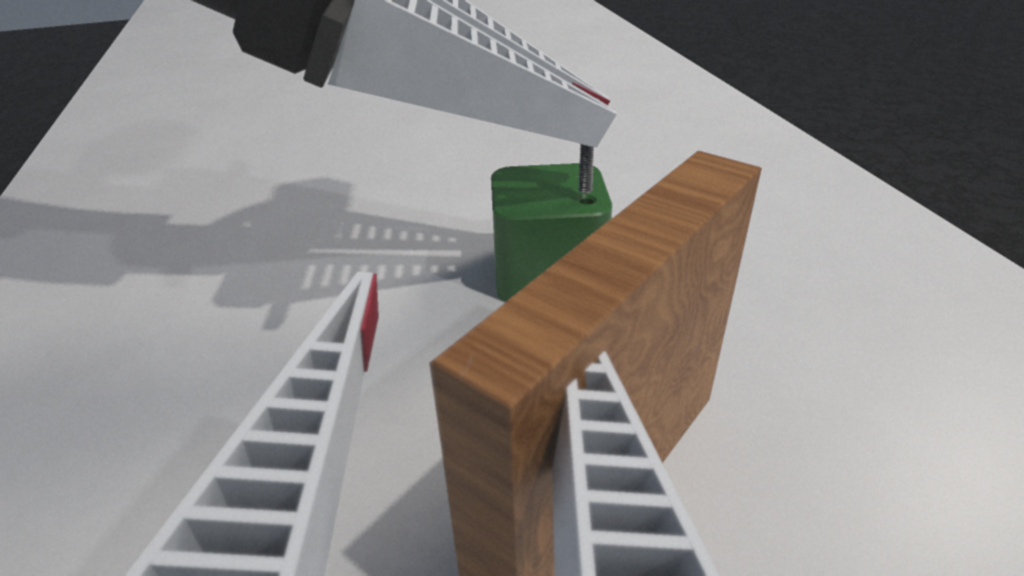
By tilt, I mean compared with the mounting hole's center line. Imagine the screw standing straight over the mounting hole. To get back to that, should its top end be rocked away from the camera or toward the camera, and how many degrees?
Toward the camera, 6 degrees.
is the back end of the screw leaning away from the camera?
yes
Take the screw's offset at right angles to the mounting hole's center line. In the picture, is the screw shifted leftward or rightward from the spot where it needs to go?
It's shifted leftward.
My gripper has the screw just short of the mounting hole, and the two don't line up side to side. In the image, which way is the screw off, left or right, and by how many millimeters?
Left, 1 mm
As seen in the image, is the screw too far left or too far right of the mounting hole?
Too far left
